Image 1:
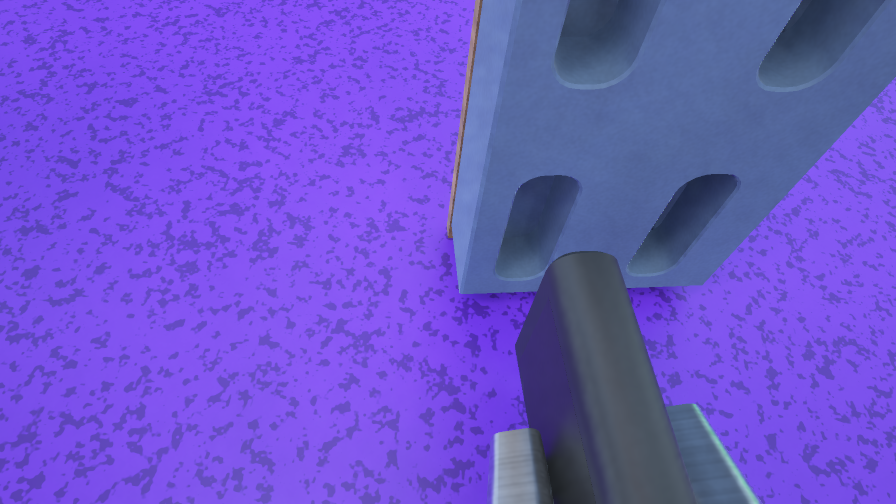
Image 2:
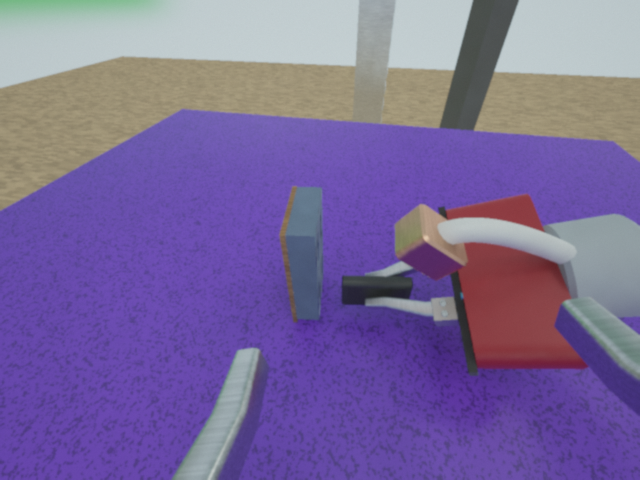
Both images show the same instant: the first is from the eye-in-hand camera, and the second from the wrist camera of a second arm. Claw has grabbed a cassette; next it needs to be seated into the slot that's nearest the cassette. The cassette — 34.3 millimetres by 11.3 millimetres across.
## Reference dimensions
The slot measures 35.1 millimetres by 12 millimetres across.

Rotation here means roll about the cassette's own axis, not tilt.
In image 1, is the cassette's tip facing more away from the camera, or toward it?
Away
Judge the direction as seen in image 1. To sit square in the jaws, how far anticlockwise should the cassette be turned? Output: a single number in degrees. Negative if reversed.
+17
